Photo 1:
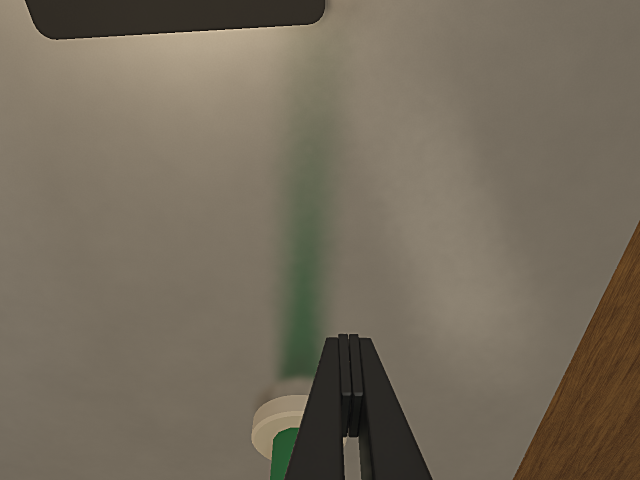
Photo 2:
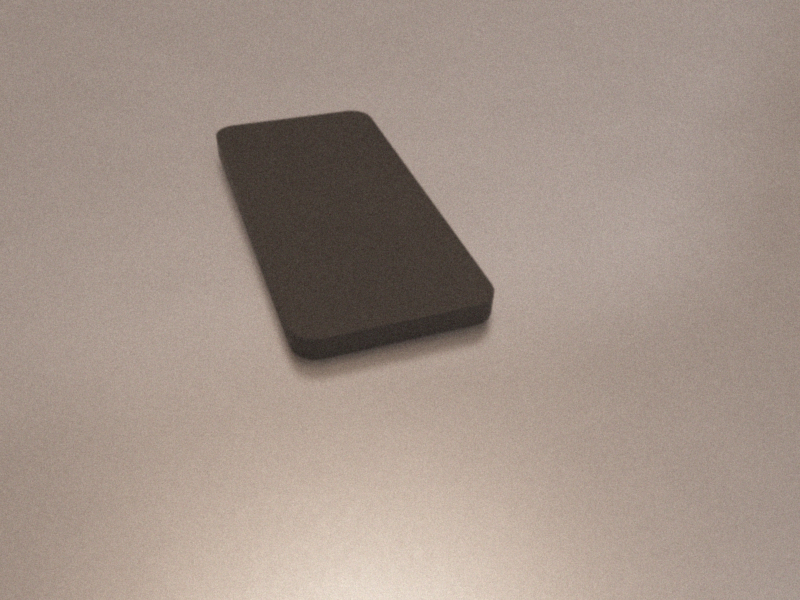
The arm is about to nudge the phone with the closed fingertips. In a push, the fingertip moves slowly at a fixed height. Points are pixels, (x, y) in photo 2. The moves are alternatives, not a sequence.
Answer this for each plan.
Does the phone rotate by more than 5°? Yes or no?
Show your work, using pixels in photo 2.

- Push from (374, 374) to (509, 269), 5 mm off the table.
Center of mass: (337, 211)
Looking along the push, its line passes 72 mm right of the center of mass.
Pushing on the right turns it counterclockwise.
Answer: Yes

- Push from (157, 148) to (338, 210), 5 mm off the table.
Center of mass: (337, 211)
The line of the push goes through the center of mass.
The fingertip meets that side 49° from head-on, so it slides along it, and the force ends up left of the center of mass.
That turns it clockwise.
Answer: Yes

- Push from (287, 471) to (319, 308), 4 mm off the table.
Center of mass: (337, 211)
The line of the push goes through the center of mass.
That leaves almost no lever to turn it.
Answer: No
